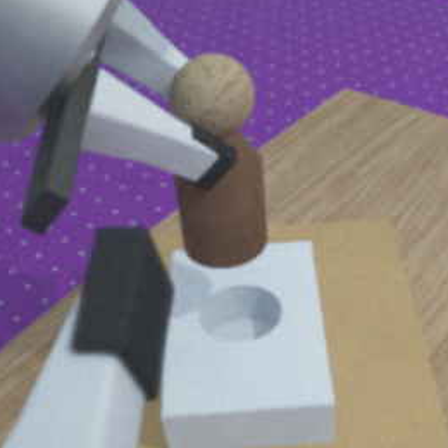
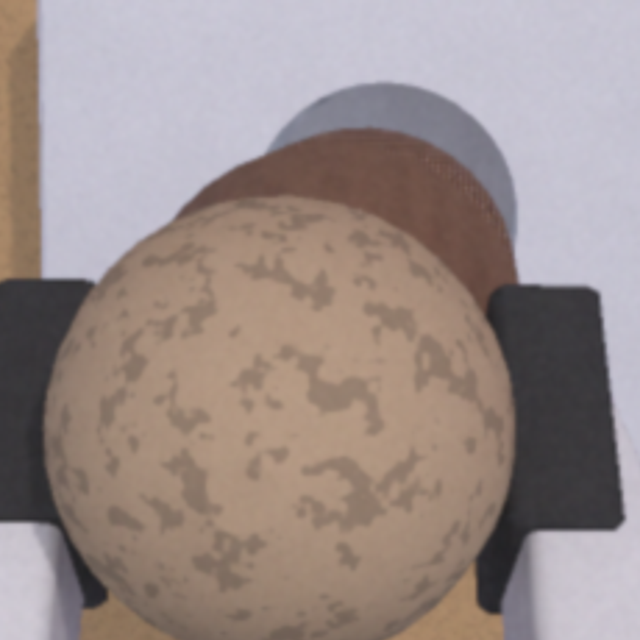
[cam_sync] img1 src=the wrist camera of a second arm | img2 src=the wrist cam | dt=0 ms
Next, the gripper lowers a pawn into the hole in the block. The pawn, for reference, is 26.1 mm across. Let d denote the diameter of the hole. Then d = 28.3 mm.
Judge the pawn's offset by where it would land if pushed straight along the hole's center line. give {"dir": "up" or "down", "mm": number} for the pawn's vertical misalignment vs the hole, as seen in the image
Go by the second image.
{"dir": "down", "mm": 2}

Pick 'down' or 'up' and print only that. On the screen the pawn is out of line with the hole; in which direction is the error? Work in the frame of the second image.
down
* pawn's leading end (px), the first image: (225, 243)
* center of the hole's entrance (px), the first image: (240, 312)
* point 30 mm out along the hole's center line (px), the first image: (232, 240)
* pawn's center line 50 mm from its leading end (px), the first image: (211, 97)
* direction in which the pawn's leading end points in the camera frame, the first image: [-0.04, 0.74, 0.67]
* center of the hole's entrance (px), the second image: (381, 221)
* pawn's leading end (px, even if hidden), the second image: (361, 283)
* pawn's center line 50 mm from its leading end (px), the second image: (281, 428)
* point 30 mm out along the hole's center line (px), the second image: (357, 257)
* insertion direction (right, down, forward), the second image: [0.14, -0.24, 0.96]
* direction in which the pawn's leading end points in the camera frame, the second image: [0.14, -0.24, 0.96]
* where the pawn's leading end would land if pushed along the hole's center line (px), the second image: (384, 242)
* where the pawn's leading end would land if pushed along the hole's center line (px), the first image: (233, 313)
